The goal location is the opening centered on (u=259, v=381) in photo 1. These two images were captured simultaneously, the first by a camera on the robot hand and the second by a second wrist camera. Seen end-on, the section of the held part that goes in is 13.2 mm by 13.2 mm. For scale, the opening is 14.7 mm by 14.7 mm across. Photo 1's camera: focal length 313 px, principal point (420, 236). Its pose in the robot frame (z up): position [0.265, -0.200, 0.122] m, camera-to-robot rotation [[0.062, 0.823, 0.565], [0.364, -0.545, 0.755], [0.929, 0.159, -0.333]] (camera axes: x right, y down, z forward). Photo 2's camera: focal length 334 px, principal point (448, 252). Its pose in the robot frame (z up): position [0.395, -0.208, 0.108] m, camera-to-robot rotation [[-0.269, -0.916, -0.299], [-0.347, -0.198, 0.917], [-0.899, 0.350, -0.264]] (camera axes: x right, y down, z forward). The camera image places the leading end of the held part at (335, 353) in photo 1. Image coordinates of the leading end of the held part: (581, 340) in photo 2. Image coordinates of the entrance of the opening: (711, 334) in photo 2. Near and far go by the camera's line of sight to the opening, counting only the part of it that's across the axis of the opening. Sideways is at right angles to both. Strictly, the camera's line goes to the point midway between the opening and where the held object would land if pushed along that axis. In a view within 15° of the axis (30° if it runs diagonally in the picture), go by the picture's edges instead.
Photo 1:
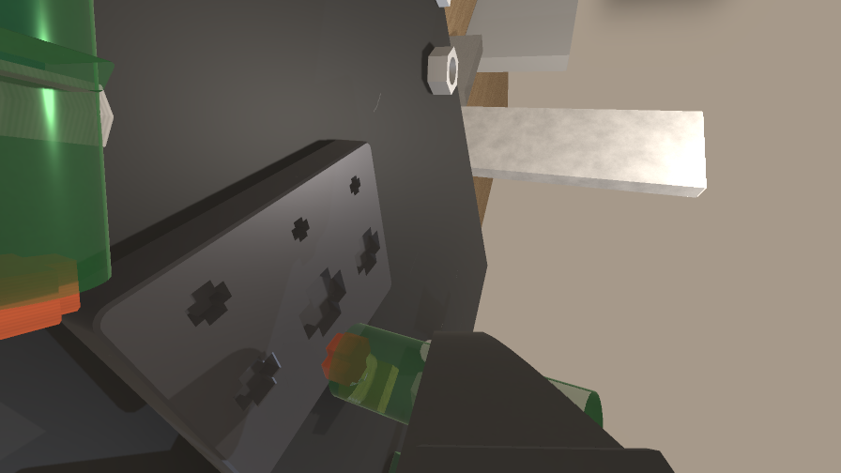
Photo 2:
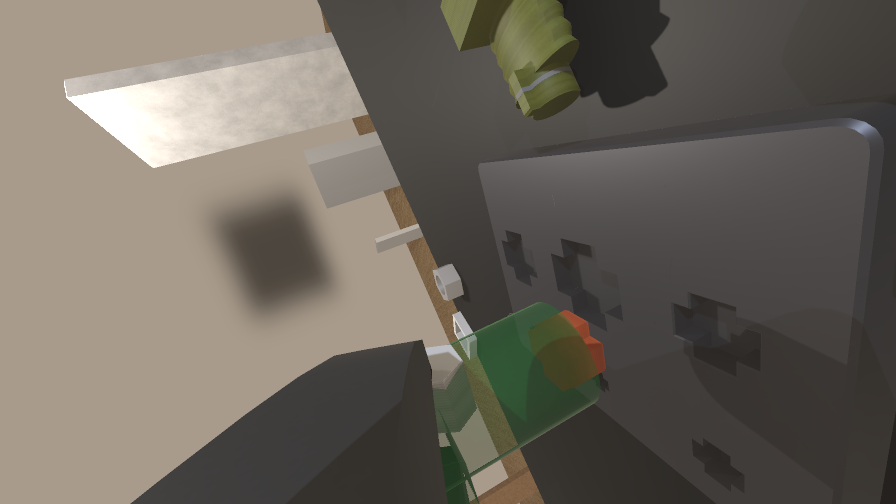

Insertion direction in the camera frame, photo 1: [-0.93, -0.16, 0.33]
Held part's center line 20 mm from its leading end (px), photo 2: (501, 383)
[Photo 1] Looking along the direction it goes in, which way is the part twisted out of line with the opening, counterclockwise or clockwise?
It's twisted 2° clockwise out of line.
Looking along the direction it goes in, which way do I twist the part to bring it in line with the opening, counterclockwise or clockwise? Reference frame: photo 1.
Twist it 2° counterclockwise.
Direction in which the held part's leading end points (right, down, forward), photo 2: [0.90, -0.35, 0.26]
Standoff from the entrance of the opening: 17.0 mm
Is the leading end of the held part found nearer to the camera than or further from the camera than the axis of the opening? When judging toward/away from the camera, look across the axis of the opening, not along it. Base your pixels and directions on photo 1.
Further
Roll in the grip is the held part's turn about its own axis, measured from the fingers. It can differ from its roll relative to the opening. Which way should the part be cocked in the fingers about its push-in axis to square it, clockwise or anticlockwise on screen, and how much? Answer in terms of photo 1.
clockwise, 10°
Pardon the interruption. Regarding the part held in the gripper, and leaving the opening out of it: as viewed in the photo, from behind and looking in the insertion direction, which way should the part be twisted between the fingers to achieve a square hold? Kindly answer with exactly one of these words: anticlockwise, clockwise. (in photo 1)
clockwise
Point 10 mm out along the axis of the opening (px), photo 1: (285, 392)
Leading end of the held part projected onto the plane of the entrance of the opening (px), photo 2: (640, 309)
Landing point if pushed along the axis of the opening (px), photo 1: (292, 339)
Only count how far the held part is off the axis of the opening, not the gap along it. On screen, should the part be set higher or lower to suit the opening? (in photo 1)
lower
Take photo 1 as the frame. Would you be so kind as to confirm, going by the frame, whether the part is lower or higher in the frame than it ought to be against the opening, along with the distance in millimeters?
Higher, 14.2 mm
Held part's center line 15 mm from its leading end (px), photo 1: (377, 368)
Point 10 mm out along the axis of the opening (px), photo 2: (672, 358)
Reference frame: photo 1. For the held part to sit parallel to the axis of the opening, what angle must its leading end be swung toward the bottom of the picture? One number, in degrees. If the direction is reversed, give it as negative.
0
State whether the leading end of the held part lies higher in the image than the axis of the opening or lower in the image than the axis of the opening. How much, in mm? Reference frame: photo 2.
10.4 mm higher
